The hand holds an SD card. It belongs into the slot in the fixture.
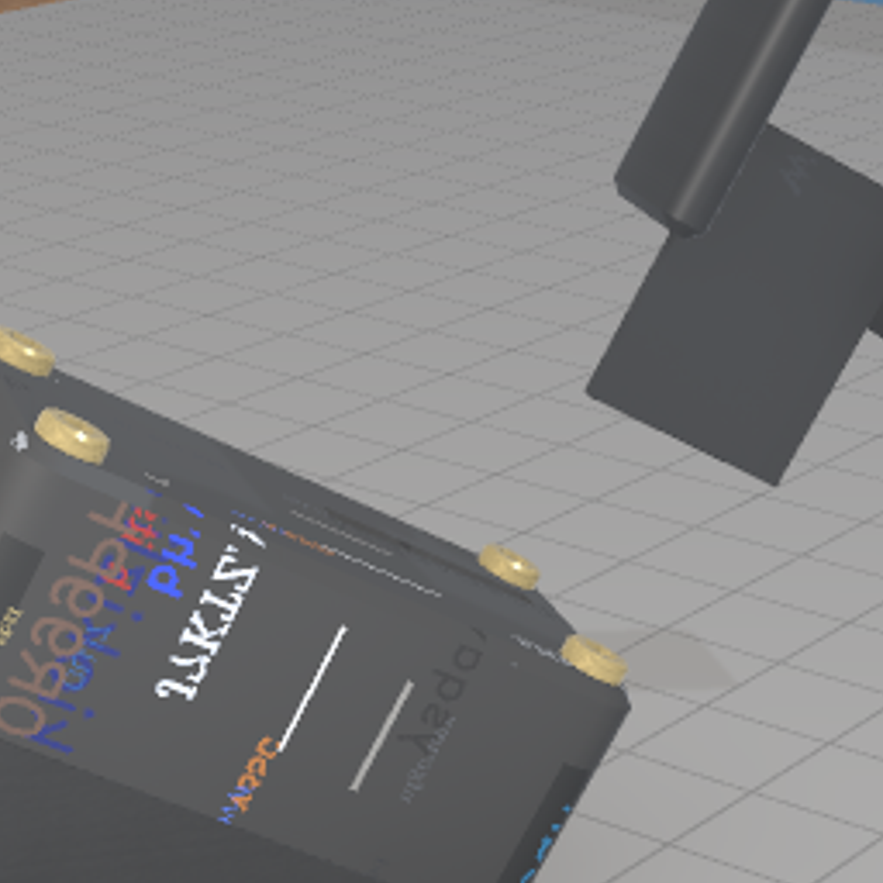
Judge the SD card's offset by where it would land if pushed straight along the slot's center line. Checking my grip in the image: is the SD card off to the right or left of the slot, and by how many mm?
Right, 17.2 mm
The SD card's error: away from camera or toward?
Away from the camera.
